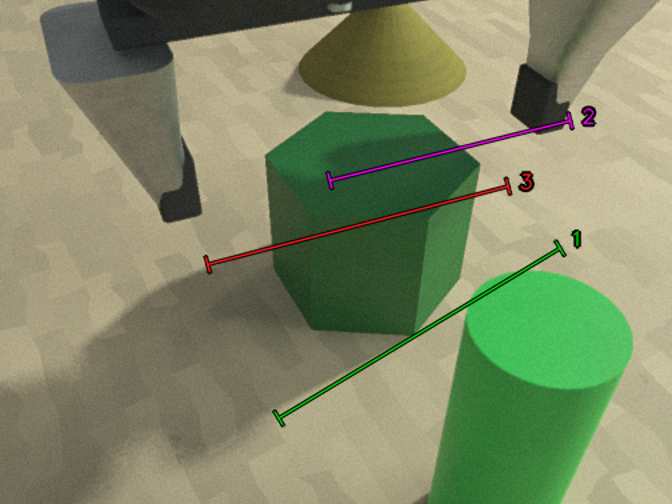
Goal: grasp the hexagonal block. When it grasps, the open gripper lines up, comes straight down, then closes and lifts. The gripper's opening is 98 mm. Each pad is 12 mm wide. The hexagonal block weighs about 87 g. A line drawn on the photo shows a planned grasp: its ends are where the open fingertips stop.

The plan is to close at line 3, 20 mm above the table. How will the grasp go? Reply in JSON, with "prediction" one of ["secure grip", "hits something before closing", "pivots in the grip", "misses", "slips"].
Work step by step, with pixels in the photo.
Open fingertips: (207, 264) and (508, 186)
Way in: clear.
The fingers overlap it by 22 mm from their tips.
Width at the pads: 51 mm
Once gripped, the pads press on it head-on.
Weight: about 87 g
Center of mass: (368, 220), 0 mm horizontally from the middle of where it's gripped
The pads can hold that.
Answer: {"prediction": "secure grip"}
